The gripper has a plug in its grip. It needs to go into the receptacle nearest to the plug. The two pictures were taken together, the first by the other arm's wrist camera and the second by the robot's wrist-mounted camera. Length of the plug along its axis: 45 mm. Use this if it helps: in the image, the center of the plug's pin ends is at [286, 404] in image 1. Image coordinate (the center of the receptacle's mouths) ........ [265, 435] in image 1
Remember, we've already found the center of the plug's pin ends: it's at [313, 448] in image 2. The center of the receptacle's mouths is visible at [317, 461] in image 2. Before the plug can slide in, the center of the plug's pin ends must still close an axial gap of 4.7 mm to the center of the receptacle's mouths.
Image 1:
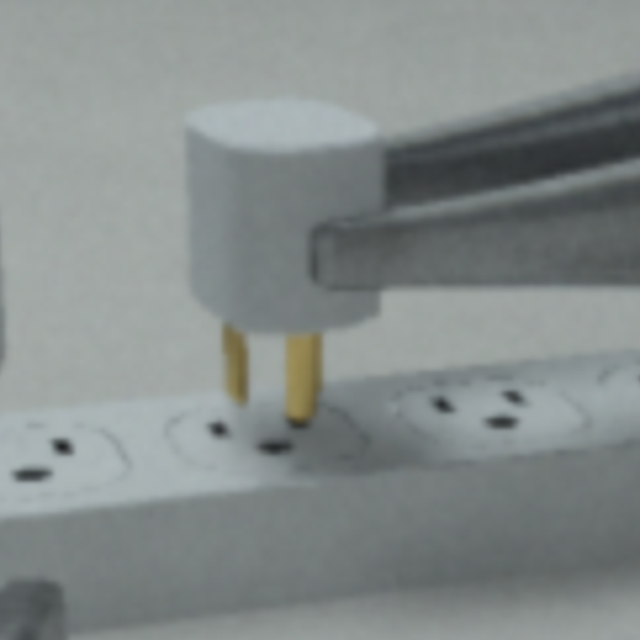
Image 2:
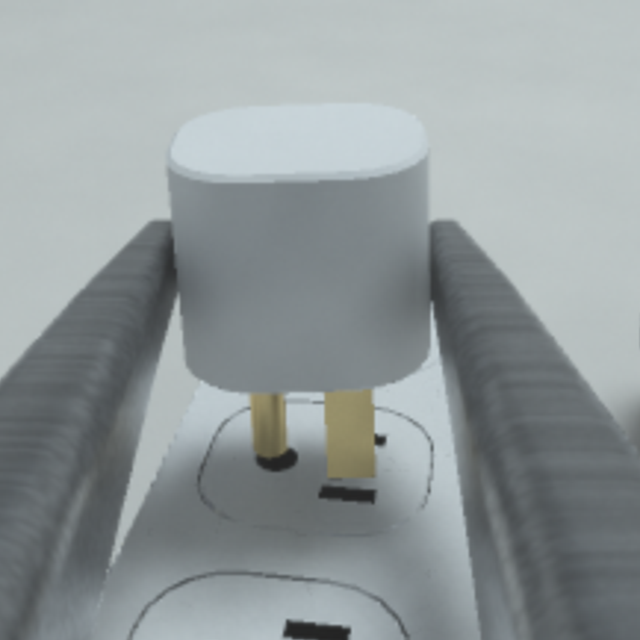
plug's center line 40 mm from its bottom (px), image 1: [283, 157]
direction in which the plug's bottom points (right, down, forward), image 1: [-0.02, 0.93, 0.36]
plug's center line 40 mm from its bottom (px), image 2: [299, 177]
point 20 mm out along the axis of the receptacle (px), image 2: [317, 337]
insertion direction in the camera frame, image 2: [0.00, 0.94, 0.35]
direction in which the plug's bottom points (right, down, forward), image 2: [0.04, 0.94, 0.35]
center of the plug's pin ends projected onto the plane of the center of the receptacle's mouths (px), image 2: [313, 477]
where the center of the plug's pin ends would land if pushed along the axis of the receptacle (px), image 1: [286, 433]
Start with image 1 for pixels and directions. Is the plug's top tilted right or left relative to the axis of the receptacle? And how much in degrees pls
right, 1°
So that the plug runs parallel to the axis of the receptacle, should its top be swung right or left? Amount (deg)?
left, 1°
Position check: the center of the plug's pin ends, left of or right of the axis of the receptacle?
right
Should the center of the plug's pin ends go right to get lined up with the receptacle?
no
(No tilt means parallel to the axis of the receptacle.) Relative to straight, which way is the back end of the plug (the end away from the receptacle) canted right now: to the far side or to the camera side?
Camera side
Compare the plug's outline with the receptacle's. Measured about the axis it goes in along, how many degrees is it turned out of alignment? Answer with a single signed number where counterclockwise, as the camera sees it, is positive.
+9 degrees
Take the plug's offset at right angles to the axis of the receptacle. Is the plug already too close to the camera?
No
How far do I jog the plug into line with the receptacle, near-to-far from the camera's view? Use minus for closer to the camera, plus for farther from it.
-0.8 mm
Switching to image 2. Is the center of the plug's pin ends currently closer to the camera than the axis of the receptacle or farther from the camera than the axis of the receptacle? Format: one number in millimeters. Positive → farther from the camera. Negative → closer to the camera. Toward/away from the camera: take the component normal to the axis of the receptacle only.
-3.4
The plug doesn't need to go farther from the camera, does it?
Yes, it does.
